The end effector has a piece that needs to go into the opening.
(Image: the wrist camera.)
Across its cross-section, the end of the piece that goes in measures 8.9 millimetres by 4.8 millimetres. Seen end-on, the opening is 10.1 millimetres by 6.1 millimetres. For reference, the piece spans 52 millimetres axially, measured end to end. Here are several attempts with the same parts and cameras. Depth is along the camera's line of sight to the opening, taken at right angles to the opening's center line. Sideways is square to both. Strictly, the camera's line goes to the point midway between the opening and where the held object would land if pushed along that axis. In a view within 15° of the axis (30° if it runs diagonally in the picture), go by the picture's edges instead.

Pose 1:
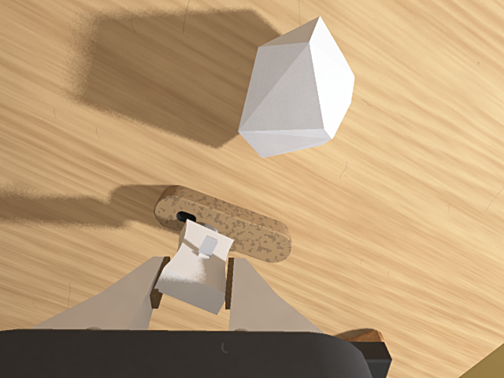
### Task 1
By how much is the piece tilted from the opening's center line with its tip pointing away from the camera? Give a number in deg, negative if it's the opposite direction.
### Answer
8.0
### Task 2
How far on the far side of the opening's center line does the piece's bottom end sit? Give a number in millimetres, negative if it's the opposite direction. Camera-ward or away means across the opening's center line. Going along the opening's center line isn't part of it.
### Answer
1.8
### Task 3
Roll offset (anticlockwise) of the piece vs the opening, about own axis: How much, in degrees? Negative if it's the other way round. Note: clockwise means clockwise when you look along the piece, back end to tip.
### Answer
-3.7
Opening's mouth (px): (186, 217)
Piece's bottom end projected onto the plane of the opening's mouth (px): (209, 226)

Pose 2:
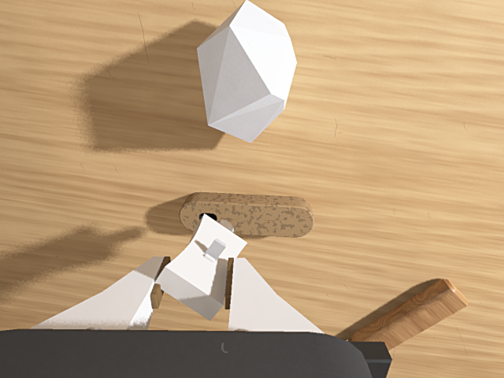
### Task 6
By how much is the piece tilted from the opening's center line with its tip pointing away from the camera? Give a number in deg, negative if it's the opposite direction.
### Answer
0.5
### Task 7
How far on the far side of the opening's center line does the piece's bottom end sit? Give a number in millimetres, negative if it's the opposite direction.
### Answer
-8.6
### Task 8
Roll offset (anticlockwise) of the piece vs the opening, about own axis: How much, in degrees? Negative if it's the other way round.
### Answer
-31.4
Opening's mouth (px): (208, 217)
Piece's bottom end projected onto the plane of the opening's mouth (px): (230, 210)

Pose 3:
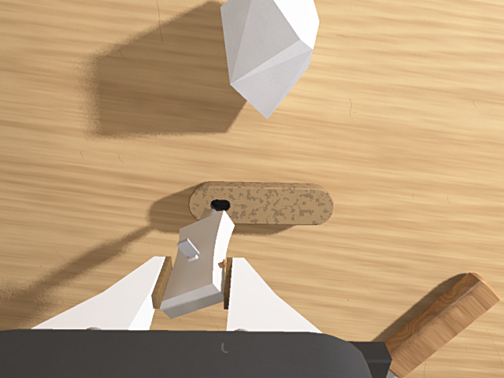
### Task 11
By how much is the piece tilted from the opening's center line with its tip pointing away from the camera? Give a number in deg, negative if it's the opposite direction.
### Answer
-18.1
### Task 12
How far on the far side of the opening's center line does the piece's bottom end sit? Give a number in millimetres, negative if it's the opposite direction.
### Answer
3.5
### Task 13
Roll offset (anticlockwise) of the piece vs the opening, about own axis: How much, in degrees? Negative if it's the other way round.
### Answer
28.8
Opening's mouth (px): (220, 205)
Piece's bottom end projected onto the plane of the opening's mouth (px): (211, 209)

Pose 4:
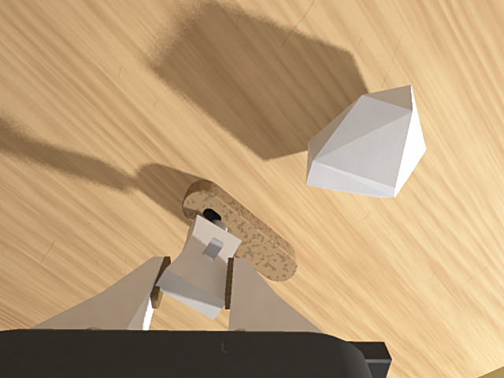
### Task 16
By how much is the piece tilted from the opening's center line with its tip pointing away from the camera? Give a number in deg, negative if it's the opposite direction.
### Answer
3.2
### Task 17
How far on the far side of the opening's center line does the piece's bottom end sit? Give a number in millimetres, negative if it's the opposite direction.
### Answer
3.3
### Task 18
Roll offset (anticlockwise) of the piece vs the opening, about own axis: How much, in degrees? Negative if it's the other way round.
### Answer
12.1
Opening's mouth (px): (212, 216)
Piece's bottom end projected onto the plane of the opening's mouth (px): (219, 223)

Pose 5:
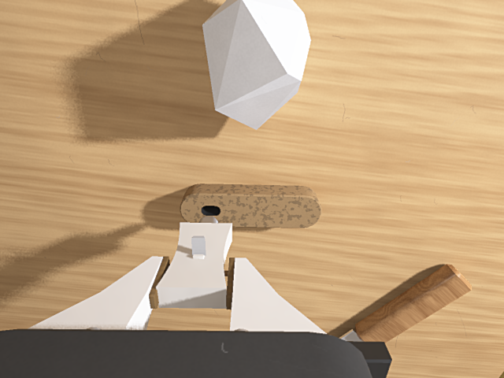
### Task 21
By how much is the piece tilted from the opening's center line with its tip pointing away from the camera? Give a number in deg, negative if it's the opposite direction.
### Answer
0.0
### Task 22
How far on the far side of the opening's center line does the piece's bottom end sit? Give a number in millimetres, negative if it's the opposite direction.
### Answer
0.0
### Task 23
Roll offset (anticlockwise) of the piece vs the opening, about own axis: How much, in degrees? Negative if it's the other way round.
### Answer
0.0
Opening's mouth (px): (210, 210)
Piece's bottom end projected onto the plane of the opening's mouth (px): (210, 210)

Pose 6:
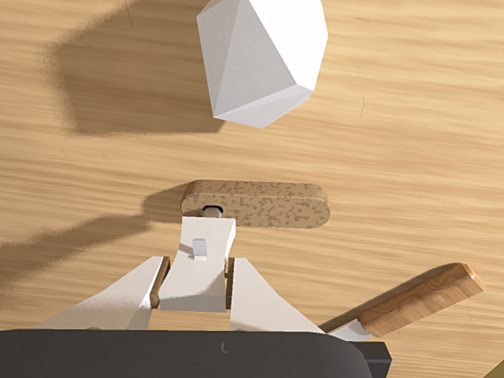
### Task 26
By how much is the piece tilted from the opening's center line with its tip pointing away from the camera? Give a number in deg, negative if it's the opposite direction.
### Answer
0.0
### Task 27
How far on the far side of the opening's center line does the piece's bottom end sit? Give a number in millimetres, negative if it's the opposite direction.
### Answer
-0.2
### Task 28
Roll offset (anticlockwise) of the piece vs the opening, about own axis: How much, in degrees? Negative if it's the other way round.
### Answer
0.0
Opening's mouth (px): (212, 210)
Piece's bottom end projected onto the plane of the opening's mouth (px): (212, 209)

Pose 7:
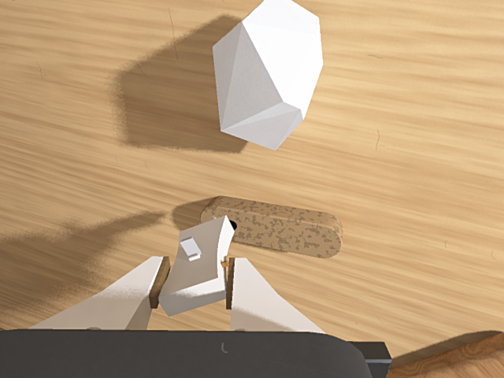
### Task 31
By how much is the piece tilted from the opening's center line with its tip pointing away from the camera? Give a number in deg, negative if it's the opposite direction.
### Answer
9.4
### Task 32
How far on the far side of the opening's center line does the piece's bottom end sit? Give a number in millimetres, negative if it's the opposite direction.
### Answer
-2.2
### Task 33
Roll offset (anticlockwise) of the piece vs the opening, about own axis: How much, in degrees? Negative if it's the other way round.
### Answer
23.5
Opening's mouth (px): (227, 224)
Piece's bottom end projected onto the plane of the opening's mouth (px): (215, 211)

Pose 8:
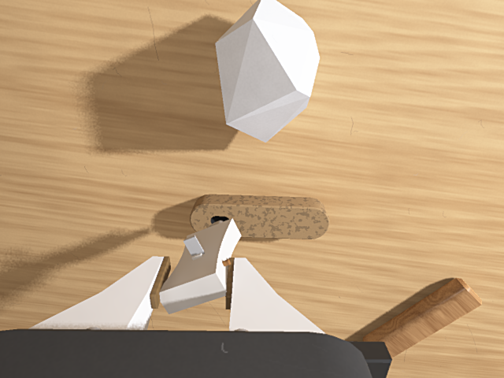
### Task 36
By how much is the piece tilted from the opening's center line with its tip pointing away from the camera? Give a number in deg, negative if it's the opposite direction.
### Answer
2.6
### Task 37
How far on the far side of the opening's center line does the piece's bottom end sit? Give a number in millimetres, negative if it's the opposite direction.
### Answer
-2.9
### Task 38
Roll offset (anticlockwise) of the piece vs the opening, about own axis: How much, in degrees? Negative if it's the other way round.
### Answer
26.2
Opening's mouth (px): (220, 221)
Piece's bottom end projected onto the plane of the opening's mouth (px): (220, 216)
